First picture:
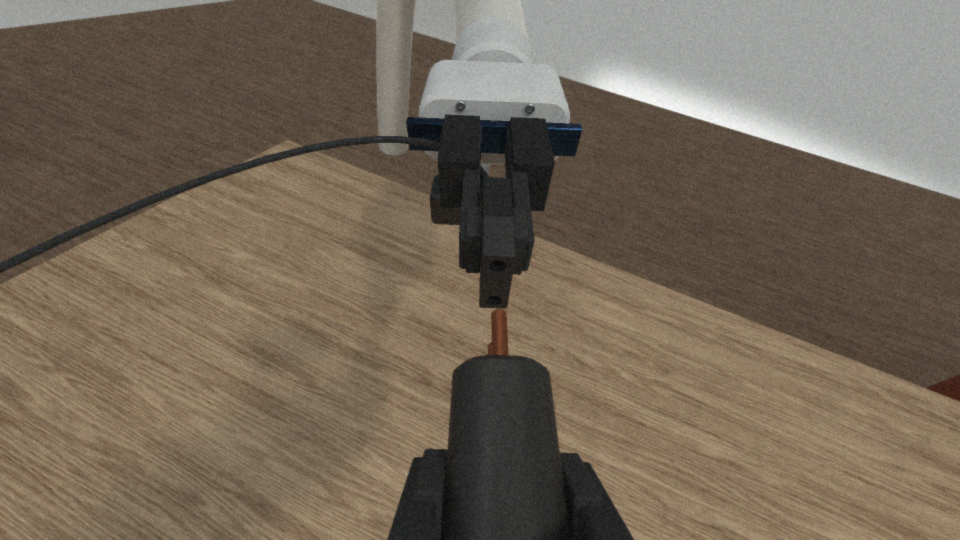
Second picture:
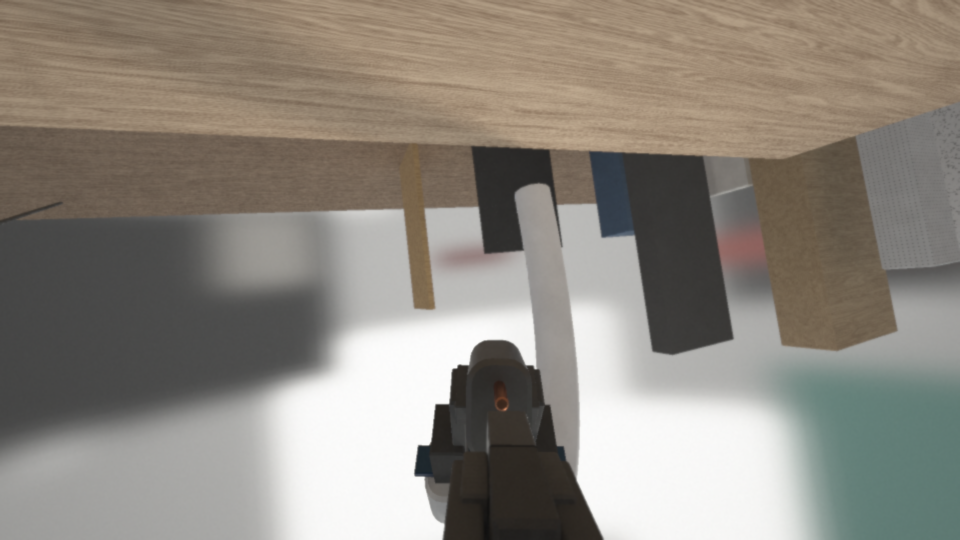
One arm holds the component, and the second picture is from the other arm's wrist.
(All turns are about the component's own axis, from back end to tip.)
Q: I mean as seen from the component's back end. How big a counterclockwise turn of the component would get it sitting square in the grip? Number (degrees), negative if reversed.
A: 0
